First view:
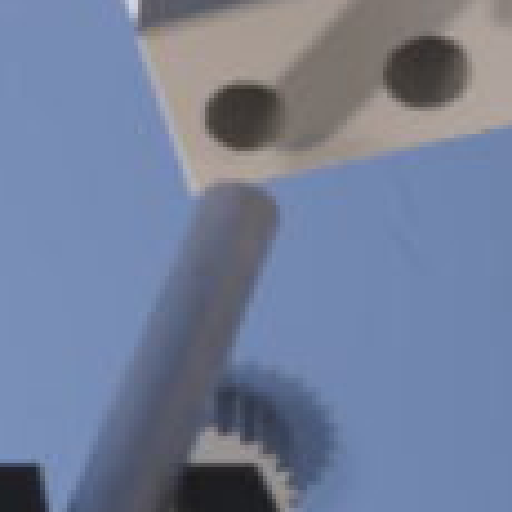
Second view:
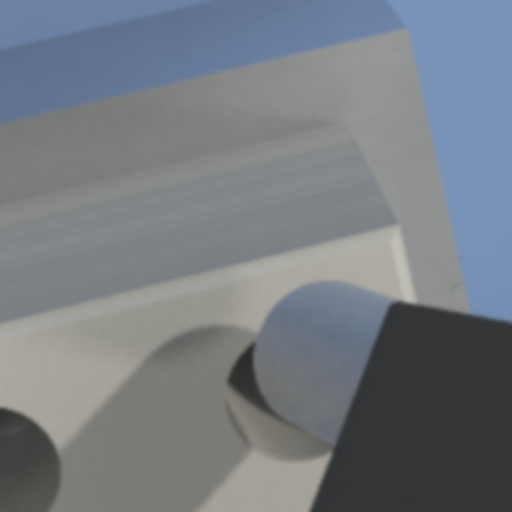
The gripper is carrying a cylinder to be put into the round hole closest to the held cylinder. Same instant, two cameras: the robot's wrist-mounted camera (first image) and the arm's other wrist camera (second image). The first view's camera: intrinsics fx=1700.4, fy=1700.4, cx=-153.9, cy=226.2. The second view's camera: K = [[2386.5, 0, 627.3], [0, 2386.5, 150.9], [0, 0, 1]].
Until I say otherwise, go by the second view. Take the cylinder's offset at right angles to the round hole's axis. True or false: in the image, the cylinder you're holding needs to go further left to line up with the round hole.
True

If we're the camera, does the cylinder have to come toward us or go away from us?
away from us

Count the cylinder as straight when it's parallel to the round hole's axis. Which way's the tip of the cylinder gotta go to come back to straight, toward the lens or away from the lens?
Toward

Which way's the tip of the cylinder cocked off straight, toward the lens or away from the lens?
Away

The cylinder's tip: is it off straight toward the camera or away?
Away, by 4°.

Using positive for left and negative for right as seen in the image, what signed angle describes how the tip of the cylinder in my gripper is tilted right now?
16°
